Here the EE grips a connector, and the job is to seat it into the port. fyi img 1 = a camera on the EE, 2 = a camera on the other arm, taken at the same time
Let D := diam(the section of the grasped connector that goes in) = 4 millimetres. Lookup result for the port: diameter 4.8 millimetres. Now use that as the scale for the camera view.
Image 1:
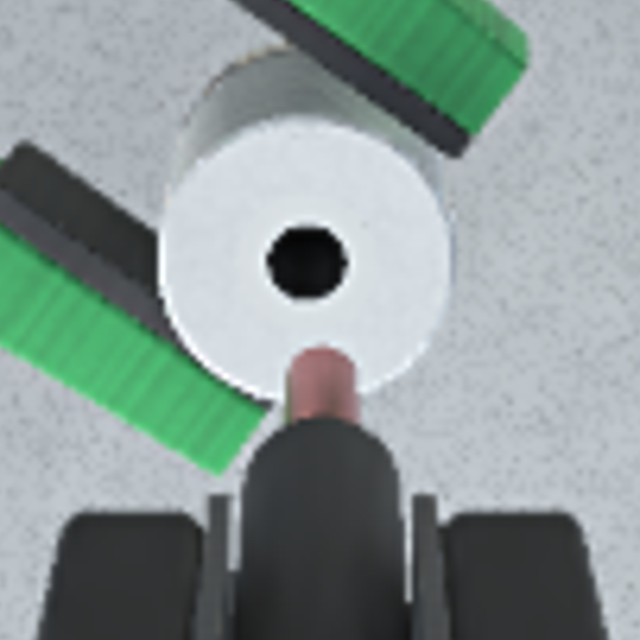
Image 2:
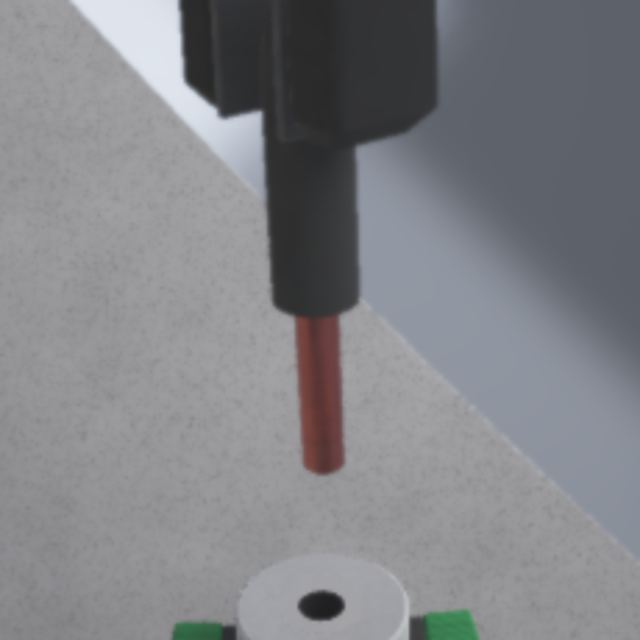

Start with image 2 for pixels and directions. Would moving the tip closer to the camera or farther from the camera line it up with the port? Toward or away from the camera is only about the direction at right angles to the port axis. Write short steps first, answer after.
Image 2: tip at (323, 467), port at (321, 605)
Image 1: tip at (321, 378), port at (307, 262)
Let g be the gap along the axis, d the offset away from image 2's camera, and s the offset to the right in image 2
s ≈ 1.0 mm
In image 2 it looks 13.3 mm out along the axis: 0.73 g + 0.69 d = 13.3
In image 1 it looks 0.9 mm across the axis (right is positive): 0.82 d - 0.57 s = 0.9
Solving: g = 16.5 mm, d = 1.8 mm
Answer: closer
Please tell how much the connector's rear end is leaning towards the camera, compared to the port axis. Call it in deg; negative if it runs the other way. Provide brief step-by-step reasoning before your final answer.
If it were straight, the connector would be seen about 54° from end-on
It's seen about 54° from end-on
Its rear end leans 54 - 54 = 0°
Answer: 0
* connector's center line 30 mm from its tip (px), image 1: (321, 583)
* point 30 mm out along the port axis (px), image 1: (304, 425)
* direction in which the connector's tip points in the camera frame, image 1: [0.00, -0.26, 0.96]
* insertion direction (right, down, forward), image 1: [0.00, -0.26, 0.96]
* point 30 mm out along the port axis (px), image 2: (307, 355)
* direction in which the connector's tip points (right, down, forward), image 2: [0.03, 0.98, 0.22]
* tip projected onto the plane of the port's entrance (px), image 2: (330, 594)
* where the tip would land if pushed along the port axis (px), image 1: (321, 292)
